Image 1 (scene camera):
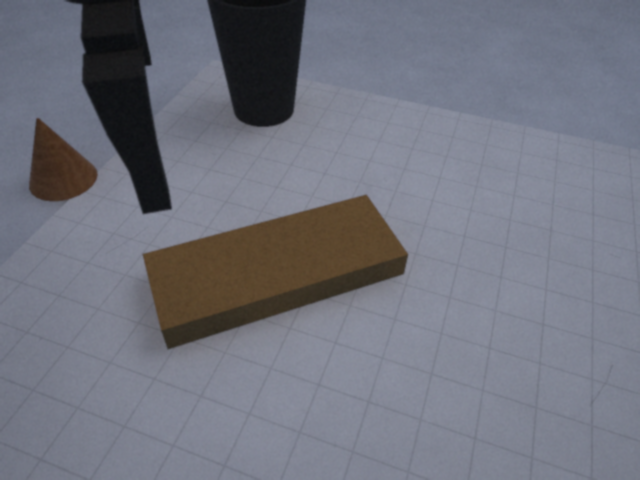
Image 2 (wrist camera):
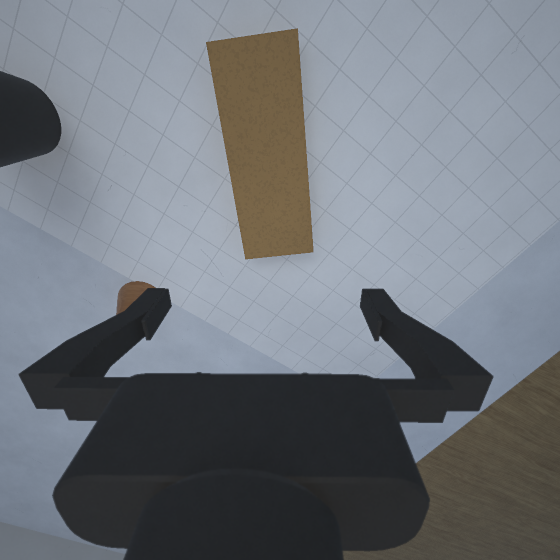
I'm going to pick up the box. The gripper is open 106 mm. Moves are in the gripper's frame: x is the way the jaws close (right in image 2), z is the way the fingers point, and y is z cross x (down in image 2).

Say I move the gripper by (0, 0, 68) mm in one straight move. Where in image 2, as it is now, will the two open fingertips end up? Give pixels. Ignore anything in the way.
(200, 252) and (339, 252)

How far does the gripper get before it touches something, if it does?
All the way

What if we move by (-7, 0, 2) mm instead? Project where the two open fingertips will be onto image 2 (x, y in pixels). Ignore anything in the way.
(159, 295) and (346, 295)

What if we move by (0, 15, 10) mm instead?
(180, 310) and (353, 310)

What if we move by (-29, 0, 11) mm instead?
(128, 287) and (306, 287)

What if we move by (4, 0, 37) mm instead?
(195, 269) and (354, 269)
